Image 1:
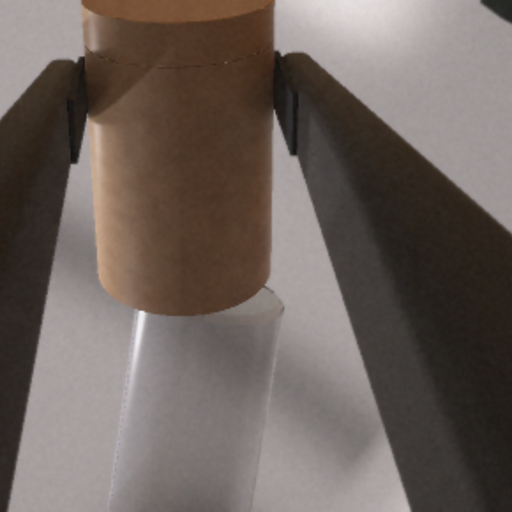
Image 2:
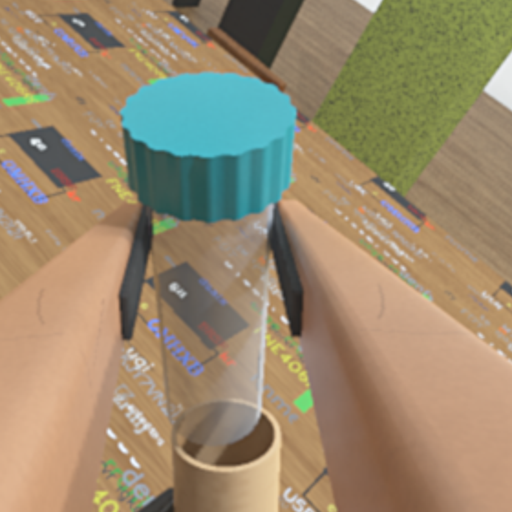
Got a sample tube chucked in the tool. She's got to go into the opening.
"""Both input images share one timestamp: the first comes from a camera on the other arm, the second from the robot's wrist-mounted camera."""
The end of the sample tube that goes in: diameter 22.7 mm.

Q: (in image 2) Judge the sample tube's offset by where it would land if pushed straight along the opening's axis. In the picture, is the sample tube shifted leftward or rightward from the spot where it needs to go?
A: It's shifted leftward.
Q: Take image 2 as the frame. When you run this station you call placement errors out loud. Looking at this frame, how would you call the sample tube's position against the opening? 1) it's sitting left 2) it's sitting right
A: 1
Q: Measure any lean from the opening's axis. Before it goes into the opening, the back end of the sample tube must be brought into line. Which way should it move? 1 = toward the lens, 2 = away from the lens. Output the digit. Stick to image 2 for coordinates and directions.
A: 2
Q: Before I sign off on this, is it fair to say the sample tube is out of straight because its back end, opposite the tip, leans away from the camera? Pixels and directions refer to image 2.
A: No
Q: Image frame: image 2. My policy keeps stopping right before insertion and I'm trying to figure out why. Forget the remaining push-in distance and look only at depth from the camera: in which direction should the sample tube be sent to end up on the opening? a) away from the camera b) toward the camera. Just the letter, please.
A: b
